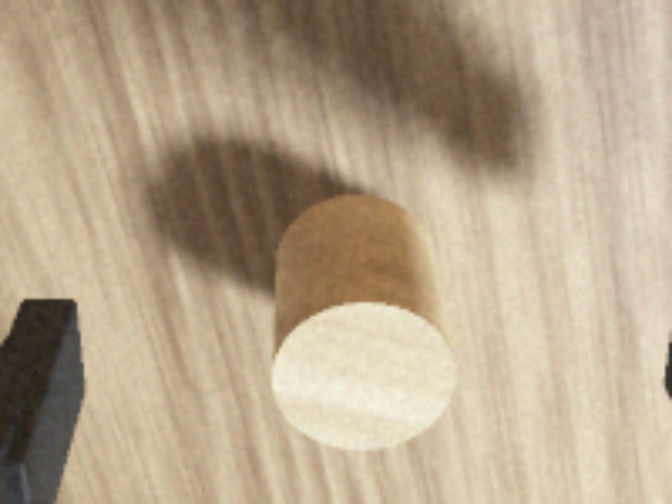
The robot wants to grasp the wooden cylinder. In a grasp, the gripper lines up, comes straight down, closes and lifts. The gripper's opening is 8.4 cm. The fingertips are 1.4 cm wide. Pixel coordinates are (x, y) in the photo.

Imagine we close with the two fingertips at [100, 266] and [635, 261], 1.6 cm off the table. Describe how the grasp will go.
It's held firmly, and lifts cleanly.
